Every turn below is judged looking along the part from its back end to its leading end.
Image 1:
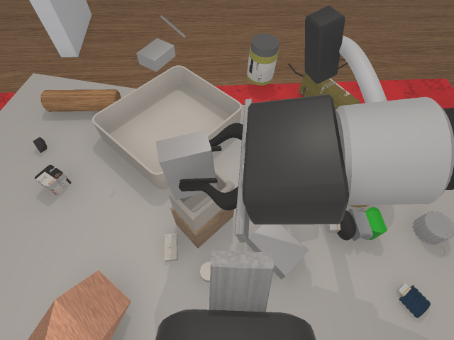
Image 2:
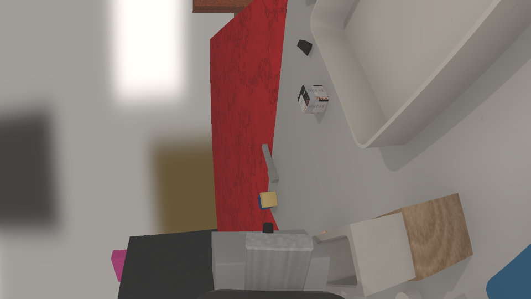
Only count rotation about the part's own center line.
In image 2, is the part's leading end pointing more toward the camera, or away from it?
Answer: away
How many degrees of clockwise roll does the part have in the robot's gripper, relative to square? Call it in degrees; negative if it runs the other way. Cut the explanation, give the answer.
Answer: -21
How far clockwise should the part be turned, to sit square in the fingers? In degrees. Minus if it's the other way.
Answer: 21
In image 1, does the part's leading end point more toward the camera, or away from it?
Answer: away
